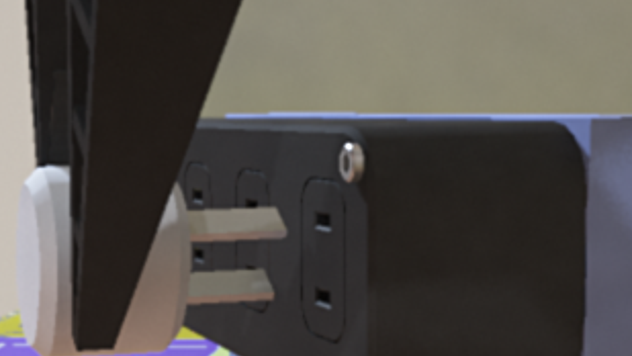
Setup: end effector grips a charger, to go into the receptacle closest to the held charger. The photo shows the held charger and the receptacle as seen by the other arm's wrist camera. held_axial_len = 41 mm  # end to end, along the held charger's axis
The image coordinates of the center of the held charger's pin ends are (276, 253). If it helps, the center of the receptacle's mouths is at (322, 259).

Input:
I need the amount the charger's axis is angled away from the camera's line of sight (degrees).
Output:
72°
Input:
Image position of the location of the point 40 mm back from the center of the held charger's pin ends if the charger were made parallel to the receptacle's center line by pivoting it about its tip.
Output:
(36, 264)
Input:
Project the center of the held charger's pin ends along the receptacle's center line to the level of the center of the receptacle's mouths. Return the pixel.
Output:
(319, 251)
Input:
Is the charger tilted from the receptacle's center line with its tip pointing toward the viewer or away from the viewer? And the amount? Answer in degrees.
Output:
0°
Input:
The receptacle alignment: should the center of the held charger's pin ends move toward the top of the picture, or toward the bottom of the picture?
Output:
down
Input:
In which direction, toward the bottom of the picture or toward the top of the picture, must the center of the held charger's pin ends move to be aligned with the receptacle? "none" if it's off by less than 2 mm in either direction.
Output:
none
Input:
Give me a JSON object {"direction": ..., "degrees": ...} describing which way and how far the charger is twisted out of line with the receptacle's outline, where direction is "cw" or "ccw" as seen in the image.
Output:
{"direction": "cw", "degrees": 32}
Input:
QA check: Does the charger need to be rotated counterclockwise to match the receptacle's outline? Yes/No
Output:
Yes
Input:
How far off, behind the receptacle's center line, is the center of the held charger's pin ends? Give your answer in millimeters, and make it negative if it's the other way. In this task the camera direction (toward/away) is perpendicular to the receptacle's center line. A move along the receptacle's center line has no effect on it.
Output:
1
